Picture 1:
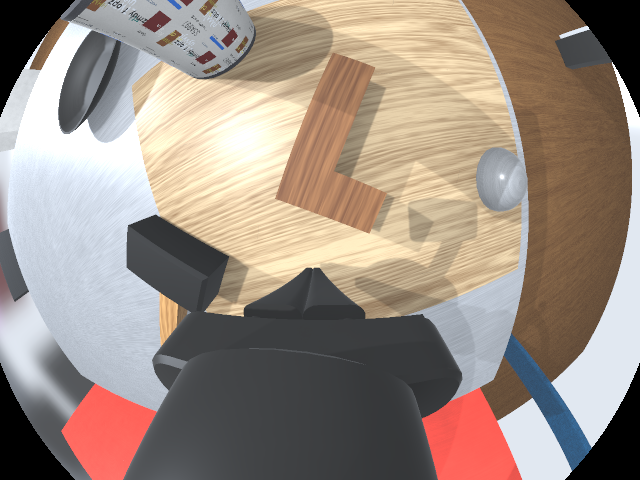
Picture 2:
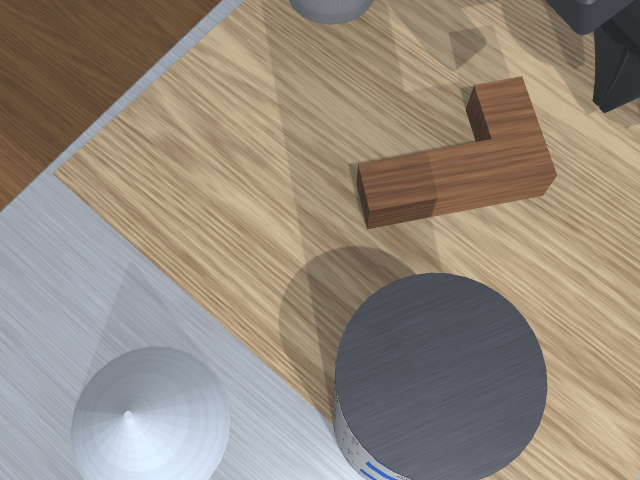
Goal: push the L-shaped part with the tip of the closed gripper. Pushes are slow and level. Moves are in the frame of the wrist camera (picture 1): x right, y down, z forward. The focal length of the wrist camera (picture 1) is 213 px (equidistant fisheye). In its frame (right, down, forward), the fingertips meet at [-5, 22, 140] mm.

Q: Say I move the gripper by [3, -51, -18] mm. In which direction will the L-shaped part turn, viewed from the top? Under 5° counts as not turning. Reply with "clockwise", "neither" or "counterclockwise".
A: neither

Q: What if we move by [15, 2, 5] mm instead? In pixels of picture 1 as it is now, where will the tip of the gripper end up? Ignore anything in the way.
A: [334, 273]
